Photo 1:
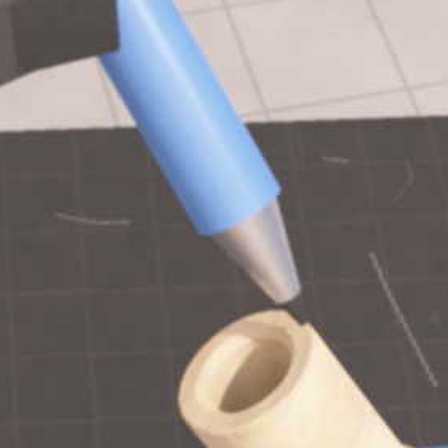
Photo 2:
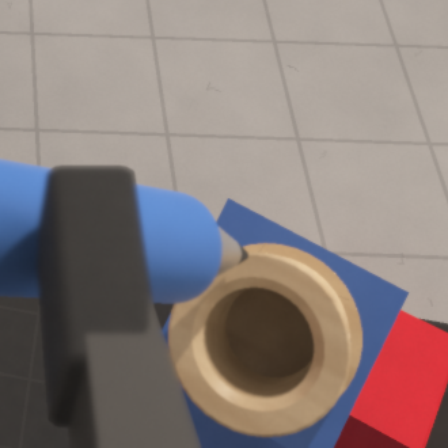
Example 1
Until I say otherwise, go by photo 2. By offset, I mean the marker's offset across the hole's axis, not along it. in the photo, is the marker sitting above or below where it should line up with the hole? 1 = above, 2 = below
1
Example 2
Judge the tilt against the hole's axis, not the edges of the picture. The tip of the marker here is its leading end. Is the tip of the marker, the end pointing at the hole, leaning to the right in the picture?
Yes
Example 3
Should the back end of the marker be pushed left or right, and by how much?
Right, 21.1°
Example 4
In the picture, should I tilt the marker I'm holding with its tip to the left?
Yes
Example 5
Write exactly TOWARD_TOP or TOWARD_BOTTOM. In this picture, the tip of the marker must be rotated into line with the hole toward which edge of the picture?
TOWARD_TOP
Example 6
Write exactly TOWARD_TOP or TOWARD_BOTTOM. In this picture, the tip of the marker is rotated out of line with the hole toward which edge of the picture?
TOWARD_BOTTOM
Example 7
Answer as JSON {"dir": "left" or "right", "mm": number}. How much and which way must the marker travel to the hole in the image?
{"dir": "right", "mm": 1}
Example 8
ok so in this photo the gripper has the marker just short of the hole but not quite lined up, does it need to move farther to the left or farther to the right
farther to the right
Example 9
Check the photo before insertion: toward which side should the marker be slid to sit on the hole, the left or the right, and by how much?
The right, 1 mm
